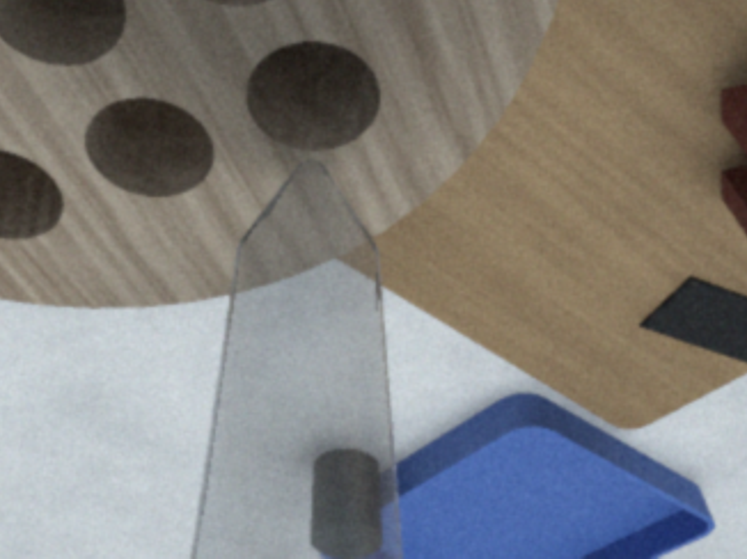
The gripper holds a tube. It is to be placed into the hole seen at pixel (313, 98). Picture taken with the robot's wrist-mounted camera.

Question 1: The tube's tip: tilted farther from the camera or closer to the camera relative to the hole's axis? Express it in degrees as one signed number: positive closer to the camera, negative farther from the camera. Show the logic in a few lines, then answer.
If it were straight, the tube would be seen about 43° from end-on
It's seen about 43° from end-on
Its back end leans 43 - 43 = 0°
Final answer: 0
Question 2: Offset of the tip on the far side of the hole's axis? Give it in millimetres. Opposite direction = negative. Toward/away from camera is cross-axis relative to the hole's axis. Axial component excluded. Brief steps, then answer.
Tip at (311, 171), hole at (313, 98)
Gap along the axis ≈ 4.6 mm
Pushed straight in, it lands at (311, 156)
Its miss has a component of 57.4 px farther from the camera
Scale that way ≈ 3.84 px/mm
Offset = 57.4 / 3.84 = 14.9 mm
Final answer: 14.9
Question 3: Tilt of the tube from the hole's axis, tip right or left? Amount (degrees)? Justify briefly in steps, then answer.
Tip at (311, 171)
50 mm back along its center line: (302, 420)
If it were straight, that would be at (297, 419)
The difference has a component of 5.0 px right
At about 7.14 px/mm, that's 5.0 / 7.14 = 0.7 mm
Its back end leans asin(0.7 / 50) = 1° that way, so its tip points left
Final answer: 1° left
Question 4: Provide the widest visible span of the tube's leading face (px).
31
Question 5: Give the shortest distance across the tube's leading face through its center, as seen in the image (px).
23
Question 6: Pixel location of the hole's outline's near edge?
(316, 41)
